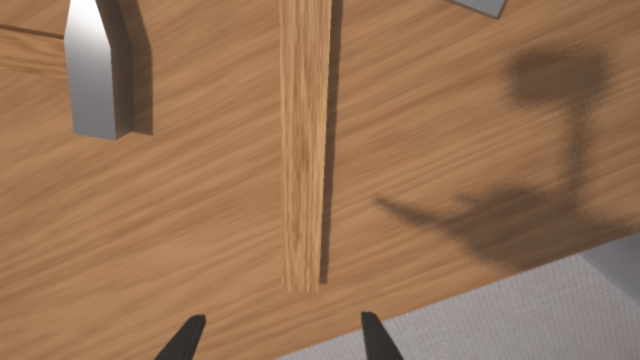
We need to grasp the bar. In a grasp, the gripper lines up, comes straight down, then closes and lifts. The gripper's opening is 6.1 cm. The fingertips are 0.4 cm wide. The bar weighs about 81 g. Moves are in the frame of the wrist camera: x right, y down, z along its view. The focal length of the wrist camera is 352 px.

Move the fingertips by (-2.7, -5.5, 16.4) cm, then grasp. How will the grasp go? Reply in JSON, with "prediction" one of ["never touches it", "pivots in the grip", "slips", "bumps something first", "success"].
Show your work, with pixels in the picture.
Open fingertips: (236, 179) and (307, 178)
Their height above the table: 0.0 cm
Way in: a finger hits the bar at (308, 183).
Answer: {"prediction": "bumps something first"}

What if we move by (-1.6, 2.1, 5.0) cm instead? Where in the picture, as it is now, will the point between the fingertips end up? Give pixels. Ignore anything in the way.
(264, 319)

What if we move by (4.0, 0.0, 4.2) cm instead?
(370, 284)

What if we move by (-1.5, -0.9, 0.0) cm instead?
(245, 294)

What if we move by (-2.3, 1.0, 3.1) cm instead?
(243, 312)

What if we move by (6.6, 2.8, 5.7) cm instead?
(412, 326)

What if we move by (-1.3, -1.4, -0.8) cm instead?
(247, 288)
